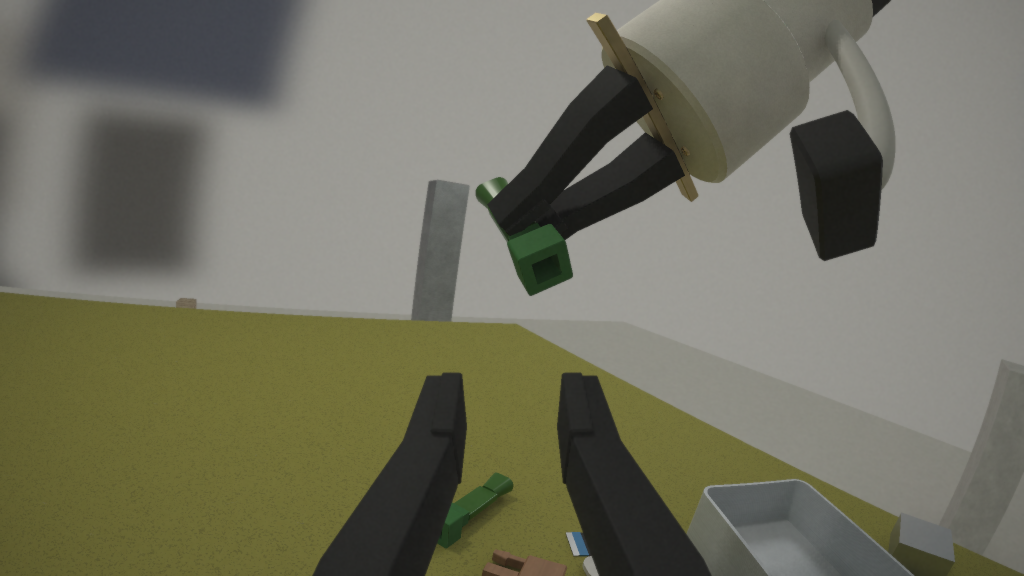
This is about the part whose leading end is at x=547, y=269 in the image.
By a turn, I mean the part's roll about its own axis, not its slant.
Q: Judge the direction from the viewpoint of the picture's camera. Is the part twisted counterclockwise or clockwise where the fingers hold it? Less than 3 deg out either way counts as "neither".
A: Clockwise
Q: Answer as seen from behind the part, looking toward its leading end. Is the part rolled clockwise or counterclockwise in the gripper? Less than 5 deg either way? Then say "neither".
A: Counterclockwise
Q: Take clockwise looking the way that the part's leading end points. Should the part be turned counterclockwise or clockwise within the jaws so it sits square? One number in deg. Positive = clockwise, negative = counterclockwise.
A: 22
